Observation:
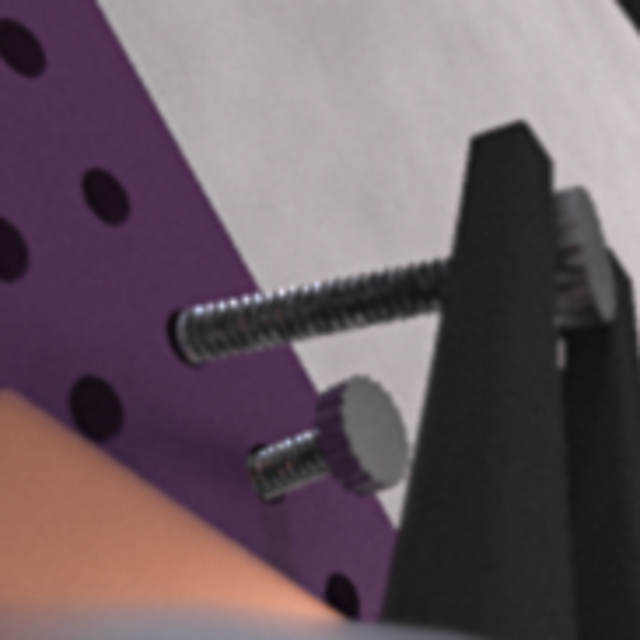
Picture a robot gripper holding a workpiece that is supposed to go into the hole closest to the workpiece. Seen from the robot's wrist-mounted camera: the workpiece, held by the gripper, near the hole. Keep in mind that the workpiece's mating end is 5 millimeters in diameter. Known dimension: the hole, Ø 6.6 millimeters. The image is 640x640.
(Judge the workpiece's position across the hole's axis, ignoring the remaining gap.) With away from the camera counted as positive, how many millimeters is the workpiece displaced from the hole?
4 mm
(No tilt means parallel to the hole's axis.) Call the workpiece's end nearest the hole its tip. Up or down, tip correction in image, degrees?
Down 12°
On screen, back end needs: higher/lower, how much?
Higher, 12°
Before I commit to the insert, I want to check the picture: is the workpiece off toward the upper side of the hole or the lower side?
It's off toward the upper side in the picture.
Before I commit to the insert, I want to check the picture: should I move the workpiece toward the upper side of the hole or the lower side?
Move it toward the lower side in the picture.
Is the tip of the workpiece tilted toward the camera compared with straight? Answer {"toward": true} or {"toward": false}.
{"toward": true}
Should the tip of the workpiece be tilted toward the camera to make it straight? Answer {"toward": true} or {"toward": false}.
{"toward": false}
